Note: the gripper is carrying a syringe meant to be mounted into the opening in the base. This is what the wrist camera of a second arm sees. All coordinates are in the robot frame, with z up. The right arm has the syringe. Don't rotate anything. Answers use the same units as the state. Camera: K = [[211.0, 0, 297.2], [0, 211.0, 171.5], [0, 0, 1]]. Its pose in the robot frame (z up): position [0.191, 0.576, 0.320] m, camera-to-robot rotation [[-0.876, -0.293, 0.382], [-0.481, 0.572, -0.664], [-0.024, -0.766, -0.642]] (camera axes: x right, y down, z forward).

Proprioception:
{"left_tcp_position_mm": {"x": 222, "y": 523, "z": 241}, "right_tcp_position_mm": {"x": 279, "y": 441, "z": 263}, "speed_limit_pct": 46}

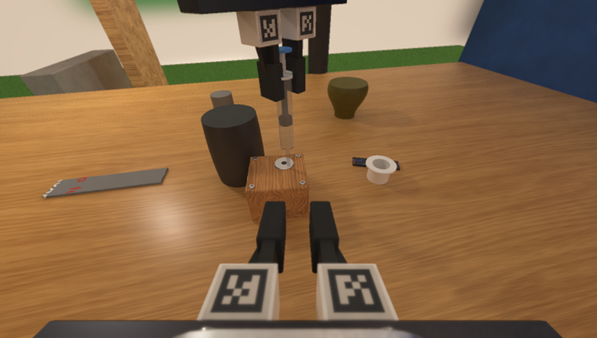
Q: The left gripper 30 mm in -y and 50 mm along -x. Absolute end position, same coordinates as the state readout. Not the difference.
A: {"x": 172, "y": 493, "z": 241}
